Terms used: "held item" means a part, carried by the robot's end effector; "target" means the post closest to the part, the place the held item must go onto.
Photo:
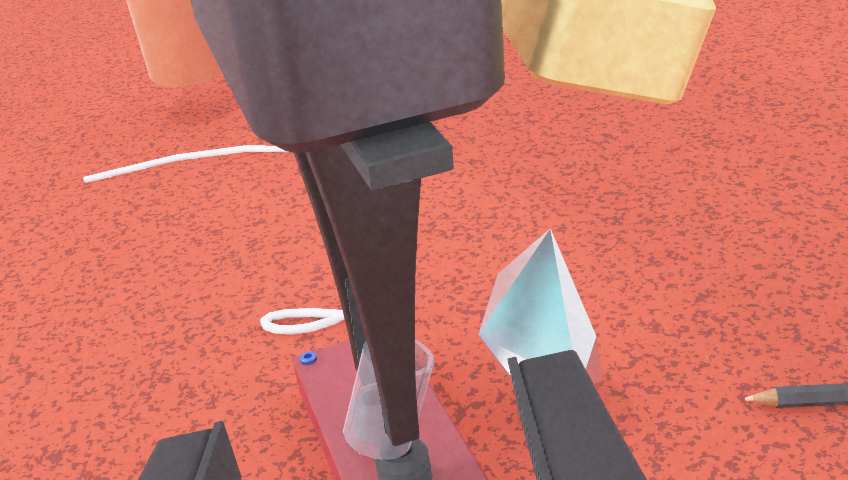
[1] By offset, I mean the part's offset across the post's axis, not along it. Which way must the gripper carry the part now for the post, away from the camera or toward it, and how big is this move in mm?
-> Away from the camera, 1.6 mm.

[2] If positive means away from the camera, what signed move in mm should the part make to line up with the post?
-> +1.6 mm

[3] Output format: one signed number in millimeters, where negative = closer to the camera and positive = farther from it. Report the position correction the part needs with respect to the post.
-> 1.6

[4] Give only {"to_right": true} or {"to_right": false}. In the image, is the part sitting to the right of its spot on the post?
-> {"to_right": false}

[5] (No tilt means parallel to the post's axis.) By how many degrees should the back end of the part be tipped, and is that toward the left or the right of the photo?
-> 21°, toward the left.
